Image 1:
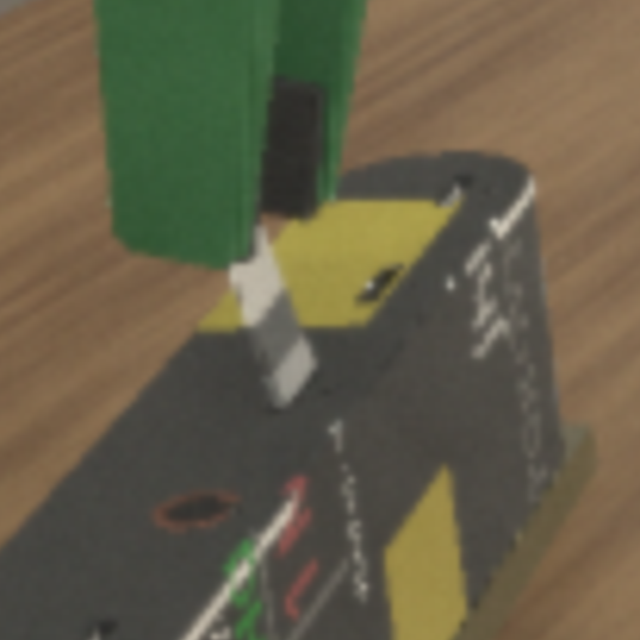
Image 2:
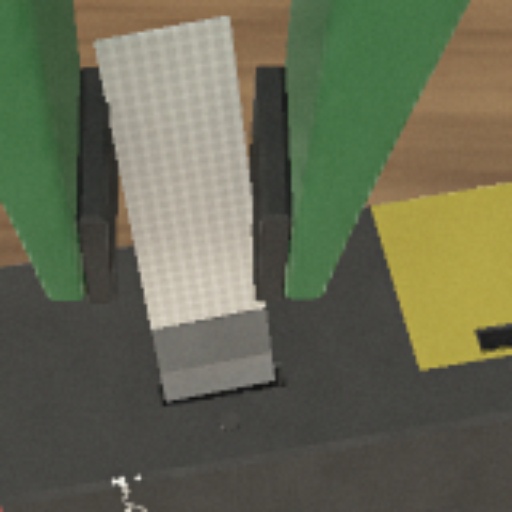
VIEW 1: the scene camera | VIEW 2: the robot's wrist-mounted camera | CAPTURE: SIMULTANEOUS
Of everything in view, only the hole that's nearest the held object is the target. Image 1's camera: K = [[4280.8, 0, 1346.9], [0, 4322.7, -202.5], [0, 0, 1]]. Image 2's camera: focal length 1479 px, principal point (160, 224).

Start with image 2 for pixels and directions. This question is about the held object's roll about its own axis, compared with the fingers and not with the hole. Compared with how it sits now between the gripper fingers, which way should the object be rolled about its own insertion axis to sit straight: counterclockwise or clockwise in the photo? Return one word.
clockwise
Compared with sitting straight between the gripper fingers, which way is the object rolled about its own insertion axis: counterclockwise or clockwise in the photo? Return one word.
counterclockwise
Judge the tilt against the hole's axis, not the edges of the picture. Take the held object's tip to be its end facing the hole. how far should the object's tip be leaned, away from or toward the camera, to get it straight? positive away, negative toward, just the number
+11°
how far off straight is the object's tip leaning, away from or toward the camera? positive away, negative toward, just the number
-11°
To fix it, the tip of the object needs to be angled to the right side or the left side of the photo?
It needs to be angled to the left side.
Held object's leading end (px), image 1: (295, 387)
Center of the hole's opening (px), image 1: (293, 390)
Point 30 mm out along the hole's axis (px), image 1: (258, 137)
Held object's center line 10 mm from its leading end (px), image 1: (266, 307)
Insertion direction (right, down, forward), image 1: [0.06, 0.96, 0.26]
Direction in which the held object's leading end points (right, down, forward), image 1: [0.26, 0.93, 0.27]
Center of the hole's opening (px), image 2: (222, 384)
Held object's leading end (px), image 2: (219, 386)
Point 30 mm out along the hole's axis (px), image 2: (207, 198)
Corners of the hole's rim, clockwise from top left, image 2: (160, 384), (279, 364), (283, 384), (164, 404)
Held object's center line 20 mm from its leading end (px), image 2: (195, 237)
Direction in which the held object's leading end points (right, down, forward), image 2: [0.13, 0.73, 0.67]
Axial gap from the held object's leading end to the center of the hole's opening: 0.4 mm
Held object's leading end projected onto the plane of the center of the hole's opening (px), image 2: (219, 388)
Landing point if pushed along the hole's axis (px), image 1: (296, 391)
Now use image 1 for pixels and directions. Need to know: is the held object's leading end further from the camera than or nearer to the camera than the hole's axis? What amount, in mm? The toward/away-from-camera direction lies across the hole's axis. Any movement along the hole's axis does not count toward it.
0.4 mm nearer
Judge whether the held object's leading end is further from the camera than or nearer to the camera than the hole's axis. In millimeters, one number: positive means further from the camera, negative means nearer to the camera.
-0.4
